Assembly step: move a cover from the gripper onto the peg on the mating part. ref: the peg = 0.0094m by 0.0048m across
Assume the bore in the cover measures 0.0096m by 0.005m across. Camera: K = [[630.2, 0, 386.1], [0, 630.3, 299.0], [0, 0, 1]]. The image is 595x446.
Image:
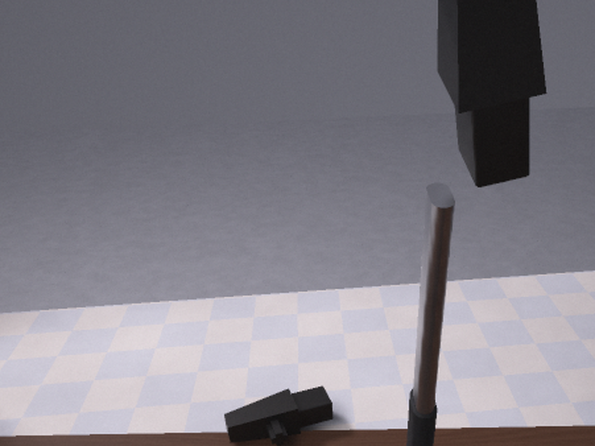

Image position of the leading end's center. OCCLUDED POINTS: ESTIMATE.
x=492, y=162
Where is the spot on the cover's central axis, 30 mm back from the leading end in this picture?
x=485, y=5
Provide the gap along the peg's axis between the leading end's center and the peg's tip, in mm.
6 mm
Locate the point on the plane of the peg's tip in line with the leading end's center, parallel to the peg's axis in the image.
x=488, y=189
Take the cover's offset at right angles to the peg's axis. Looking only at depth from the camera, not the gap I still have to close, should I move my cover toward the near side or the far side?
Toward the near side.
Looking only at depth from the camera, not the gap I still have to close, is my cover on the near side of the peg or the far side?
It's on the far side.
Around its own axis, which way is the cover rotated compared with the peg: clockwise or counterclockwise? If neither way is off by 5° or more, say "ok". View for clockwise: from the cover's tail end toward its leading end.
ok
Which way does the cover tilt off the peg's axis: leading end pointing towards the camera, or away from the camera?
away
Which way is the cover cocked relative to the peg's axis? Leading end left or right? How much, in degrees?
right, 9°
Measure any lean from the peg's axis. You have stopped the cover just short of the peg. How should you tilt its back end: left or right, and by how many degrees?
Right, 9°
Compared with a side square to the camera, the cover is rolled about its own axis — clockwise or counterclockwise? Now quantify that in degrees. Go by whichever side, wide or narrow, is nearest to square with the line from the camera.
counterclockwise, 14°
